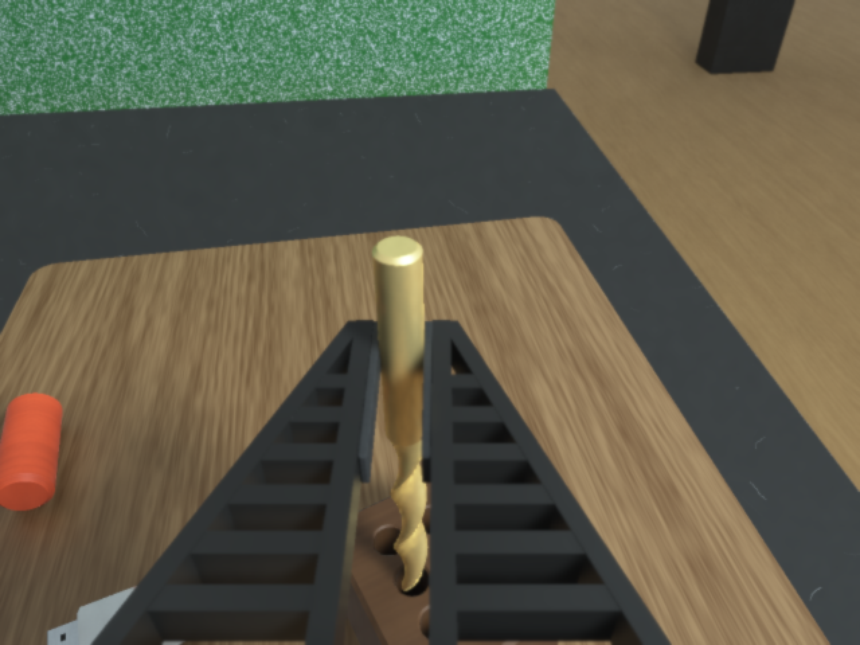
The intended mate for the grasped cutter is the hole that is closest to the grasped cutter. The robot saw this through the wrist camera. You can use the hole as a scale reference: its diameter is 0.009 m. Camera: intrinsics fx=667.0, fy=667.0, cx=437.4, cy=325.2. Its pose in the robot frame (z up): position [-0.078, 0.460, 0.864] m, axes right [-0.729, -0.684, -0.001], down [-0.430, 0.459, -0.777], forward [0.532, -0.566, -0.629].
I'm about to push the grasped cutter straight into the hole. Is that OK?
Yes. It's lined up and straight, so push it straight in.

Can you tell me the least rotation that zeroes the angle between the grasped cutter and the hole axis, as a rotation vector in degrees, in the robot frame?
[0, 0, 0]

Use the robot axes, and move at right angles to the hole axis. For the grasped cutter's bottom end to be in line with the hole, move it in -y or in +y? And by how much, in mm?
-y, 0.2 mm

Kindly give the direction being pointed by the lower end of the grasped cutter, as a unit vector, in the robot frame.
[0.00, 0.00, -1.00]
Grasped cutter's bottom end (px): [412, 577]
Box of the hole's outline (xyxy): [395, 563, 429, 595]
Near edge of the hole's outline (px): [413, 595]
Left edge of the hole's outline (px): [395, 580]
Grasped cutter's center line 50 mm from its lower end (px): [406, 450]
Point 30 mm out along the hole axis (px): [409, 509]
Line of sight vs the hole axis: 30 degrees
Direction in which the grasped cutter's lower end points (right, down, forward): [0.00, 0.78, 0.63]
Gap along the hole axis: 1.2 mm
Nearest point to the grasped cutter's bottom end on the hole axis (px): [412, 576]
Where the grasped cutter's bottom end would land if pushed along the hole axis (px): [412, 580]
